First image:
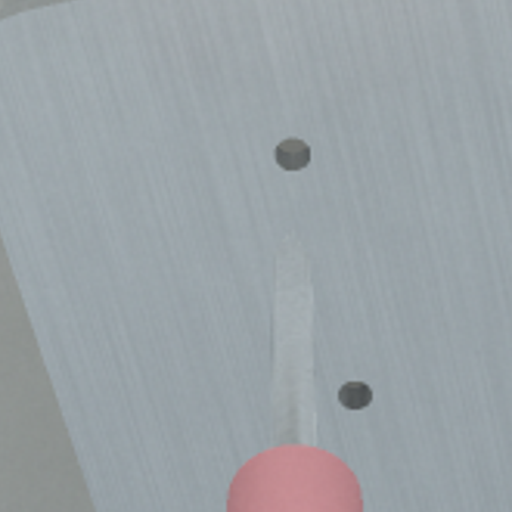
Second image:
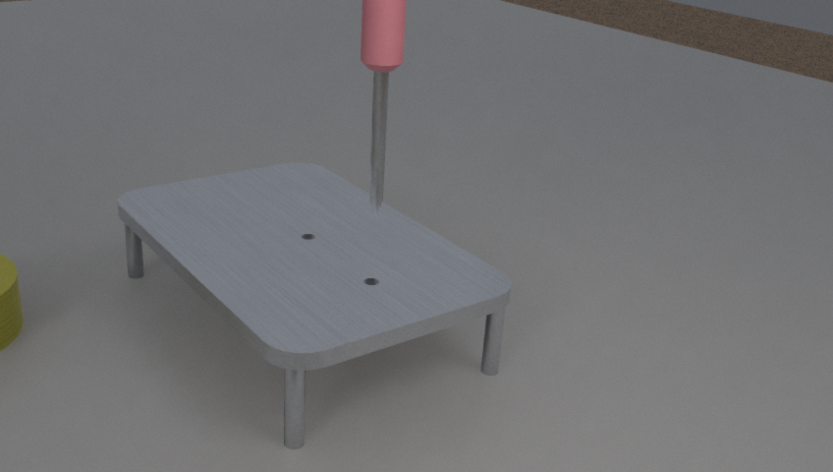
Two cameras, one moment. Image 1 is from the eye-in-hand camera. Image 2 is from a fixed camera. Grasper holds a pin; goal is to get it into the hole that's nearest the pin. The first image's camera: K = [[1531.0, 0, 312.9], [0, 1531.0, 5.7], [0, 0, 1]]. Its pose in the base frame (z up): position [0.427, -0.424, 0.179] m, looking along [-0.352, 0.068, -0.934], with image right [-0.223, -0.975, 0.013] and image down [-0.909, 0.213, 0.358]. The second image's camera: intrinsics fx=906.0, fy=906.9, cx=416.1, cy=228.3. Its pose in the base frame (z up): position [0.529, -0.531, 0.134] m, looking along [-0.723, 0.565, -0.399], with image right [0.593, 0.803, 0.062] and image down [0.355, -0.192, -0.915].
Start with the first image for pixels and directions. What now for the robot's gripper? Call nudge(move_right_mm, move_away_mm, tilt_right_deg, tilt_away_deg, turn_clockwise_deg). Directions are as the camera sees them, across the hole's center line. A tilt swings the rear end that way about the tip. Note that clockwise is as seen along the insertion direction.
nudge(0.2, 0.1, 0, 0, 0)
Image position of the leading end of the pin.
[291, 233]
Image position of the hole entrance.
[292, 154]
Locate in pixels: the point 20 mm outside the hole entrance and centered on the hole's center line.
[292, 243]
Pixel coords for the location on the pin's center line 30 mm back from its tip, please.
[293, 410]
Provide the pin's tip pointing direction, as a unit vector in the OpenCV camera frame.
[-0.02, -0.35, 0.94]
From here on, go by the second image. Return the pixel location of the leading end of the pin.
[375, 219]
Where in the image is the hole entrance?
[371, 281]
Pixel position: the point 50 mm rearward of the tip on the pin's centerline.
[383, 24]
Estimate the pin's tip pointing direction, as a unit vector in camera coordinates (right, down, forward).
[-0.06, 0.91, 0.41]
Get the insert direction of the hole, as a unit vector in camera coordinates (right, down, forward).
[-0.06, 0.92, 0.40]
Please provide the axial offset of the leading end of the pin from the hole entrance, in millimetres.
18 mm
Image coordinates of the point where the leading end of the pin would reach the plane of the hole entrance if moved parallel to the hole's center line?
[372, 281]
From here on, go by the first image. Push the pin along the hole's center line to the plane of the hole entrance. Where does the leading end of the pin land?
[291, 154]
